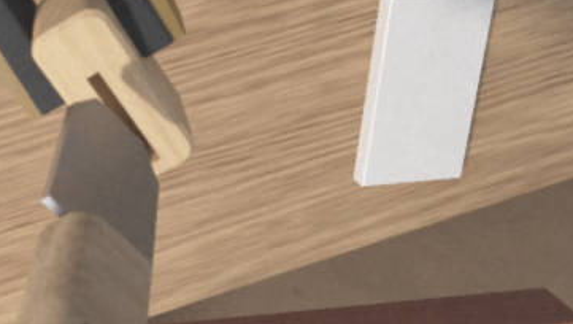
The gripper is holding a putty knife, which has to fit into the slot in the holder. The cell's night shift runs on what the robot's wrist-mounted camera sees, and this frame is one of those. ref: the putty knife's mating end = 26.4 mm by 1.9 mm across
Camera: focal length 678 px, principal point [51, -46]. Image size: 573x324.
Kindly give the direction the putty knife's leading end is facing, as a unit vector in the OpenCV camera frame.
[0.20, -0.44, 0.88]
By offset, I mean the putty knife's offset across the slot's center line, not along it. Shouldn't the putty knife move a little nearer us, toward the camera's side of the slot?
No
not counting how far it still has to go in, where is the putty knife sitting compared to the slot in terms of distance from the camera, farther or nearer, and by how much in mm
nearer, 5.5 mm
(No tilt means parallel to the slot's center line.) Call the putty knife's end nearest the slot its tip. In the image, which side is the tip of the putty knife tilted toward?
Right
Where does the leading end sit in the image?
[118, 121]
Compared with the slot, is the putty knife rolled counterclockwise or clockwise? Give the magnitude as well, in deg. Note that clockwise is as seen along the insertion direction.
counterclockwise, 11 deg
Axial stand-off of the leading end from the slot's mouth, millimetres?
8.5 mm
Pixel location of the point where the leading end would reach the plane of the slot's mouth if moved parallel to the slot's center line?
[115, 100]
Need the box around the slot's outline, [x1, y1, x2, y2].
[85, 71, 161, 165]
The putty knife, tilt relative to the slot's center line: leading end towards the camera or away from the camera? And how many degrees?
towards, 5 deg
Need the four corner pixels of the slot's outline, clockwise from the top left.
[85, 78], [98, 71], [161, 158], [148, 165]
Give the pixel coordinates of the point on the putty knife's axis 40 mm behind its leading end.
[91, 278]
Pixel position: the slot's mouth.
[124, 119]
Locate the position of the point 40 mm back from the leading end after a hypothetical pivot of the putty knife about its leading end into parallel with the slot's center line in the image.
[138, 261]
